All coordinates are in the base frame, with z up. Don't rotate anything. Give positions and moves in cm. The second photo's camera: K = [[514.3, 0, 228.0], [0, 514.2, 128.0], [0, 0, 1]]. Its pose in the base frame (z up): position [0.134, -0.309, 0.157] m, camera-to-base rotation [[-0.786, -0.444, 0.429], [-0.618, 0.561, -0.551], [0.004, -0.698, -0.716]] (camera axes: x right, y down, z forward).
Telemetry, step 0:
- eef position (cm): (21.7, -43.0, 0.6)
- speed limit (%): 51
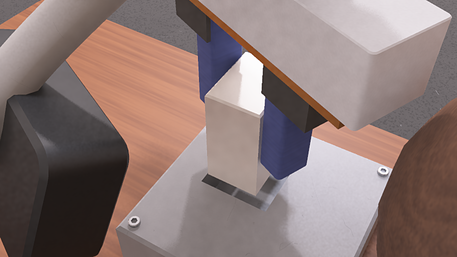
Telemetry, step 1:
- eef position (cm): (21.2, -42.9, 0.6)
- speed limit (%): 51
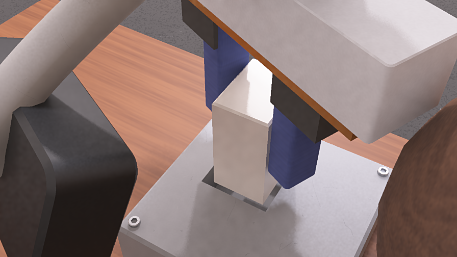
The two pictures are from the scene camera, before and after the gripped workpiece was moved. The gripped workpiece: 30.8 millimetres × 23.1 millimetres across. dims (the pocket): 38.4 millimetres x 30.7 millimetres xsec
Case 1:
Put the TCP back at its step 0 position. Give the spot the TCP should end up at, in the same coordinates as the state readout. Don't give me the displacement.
(21.7, -43.0, 0.6)
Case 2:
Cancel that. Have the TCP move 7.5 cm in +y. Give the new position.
(21.2, -35.4, 0.6)
